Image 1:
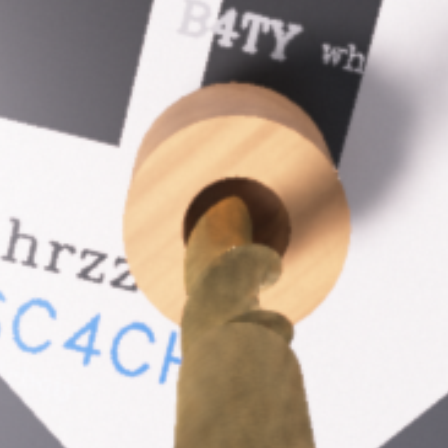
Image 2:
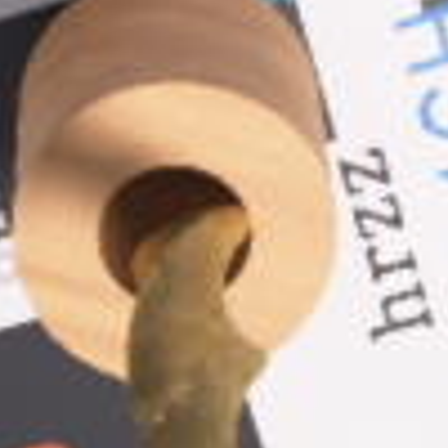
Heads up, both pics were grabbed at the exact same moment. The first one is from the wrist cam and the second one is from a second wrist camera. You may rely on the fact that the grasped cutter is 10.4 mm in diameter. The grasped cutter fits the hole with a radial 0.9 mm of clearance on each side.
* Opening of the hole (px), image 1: x=236, y=230
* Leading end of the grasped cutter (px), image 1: x=231, y=242
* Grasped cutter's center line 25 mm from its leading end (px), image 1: x=234, y=296
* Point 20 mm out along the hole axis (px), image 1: x=239, y=271
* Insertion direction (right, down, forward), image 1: [-0.02, -0.27, 0.96]
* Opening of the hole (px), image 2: x=174, y=237
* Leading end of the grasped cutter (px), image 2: x=190, y=244
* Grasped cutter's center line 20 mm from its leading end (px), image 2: x=196, y=352
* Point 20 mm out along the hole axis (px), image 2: x=180, y=343
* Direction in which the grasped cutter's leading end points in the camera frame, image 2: [0.04, -0.46, 0.89]
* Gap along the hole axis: 0.15 cm
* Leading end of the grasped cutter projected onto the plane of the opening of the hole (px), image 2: x=189, y=236
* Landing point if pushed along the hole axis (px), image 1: x=231, y=239
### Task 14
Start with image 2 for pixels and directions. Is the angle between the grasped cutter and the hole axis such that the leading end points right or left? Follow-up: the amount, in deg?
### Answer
0 deg
